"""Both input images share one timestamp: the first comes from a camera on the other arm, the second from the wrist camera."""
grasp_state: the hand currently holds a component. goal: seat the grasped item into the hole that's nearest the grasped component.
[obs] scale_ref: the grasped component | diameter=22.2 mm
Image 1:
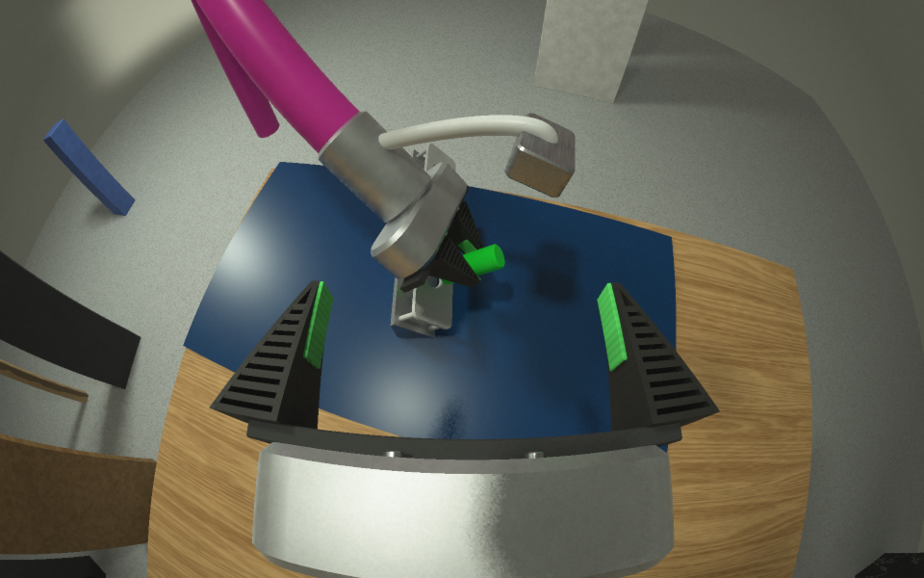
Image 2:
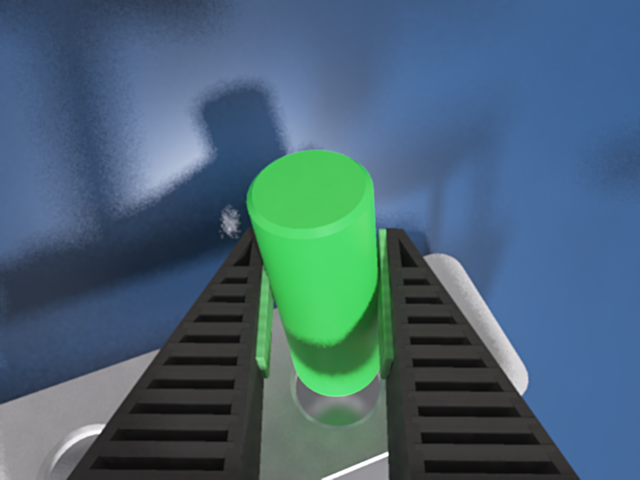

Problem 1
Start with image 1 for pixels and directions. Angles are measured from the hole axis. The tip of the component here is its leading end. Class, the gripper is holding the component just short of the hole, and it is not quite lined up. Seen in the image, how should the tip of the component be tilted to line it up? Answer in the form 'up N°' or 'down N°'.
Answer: down 3°
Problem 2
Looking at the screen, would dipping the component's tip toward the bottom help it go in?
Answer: Yes
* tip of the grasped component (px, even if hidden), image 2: (337, 357)
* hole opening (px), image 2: (337, 381)
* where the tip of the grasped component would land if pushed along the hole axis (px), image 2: (338, 373)
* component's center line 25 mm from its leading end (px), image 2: (328, 300)
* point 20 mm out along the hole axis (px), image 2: (336, 351)
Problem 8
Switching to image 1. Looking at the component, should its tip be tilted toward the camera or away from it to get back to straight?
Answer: away
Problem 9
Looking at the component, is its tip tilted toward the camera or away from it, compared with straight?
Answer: toward
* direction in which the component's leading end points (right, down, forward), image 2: [0.11, 0.66, 0.74]
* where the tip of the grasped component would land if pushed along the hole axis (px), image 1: (435, 277)
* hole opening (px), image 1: (434, 275)
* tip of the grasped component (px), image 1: (443, 273)
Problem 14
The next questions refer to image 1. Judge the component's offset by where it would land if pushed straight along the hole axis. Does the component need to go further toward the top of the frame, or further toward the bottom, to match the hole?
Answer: Further toward the top
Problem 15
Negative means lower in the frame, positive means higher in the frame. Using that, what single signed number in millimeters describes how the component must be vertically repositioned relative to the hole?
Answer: +2.0 mm
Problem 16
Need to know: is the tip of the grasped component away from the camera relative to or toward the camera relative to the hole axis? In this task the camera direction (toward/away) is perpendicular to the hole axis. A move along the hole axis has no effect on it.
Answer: away
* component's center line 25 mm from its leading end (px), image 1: (466, 266)
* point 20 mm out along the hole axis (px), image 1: (449, 269)
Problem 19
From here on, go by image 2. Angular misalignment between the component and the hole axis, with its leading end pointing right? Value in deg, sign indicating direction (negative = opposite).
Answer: 4
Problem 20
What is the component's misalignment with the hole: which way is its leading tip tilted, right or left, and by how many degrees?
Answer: Right, 4 degrees
